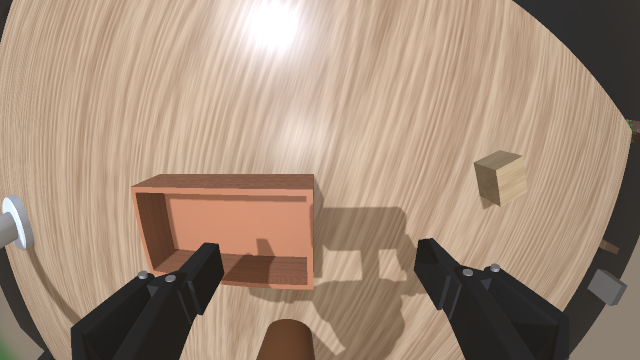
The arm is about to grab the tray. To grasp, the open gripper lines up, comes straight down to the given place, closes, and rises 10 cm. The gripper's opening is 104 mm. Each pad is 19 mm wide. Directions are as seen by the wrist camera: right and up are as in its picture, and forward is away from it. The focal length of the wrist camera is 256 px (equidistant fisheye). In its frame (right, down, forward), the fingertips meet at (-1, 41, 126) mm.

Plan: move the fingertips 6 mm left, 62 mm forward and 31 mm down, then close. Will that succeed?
No

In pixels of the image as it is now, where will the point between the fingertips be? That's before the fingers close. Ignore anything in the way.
(311, 274)

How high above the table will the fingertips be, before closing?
20 mm

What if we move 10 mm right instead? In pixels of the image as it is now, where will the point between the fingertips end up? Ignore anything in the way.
(338, 260)

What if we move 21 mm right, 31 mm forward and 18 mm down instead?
(351, 271)

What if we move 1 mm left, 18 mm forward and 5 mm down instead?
(317, 258)

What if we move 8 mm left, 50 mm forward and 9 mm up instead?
(307, 226)

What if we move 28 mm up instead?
(318, 207)

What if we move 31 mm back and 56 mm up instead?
(318, 139)

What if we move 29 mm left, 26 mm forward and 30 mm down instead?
(274, 290)

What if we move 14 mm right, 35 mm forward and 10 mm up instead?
(340, 228)
